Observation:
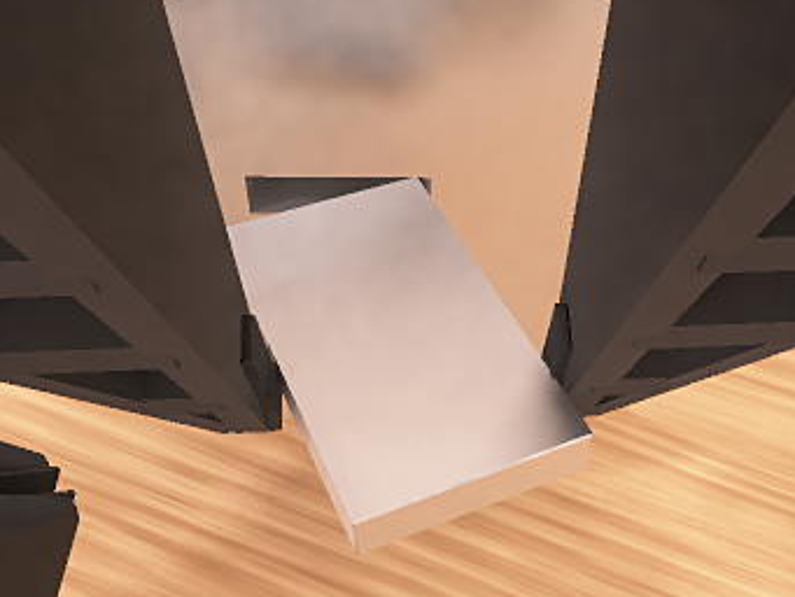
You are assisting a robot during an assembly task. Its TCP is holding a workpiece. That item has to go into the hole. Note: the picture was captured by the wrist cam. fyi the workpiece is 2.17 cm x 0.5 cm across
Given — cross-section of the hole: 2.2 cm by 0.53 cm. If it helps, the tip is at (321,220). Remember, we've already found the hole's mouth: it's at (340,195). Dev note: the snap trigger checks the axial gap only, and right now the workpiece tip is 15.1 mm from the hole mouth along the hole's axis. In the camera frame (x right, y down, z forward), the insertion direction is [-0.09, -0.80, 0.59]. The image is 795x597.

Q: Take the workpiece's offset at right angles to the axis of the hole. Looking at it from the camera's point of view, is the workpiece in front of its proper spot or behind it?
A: front
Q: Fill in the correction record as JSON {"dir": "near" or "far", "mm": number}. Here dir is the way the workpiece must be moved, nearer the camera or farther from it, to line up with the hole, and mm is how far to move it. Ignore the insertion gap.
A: {"dir": "far", "mm": 8.4}
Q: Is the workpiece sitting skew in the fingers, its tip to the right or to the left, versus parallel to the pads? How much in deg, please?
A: Left, 21 degrees
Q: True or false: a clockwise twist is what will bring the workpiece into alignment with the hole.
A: True
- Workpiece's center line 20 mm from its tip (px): (393,348)
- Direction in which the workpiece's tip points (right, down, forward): [-0.43, -0.73, 0.53]
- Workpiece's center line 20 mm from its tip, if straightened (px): (317,361)
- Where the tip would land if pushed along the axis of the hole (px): (323,134)
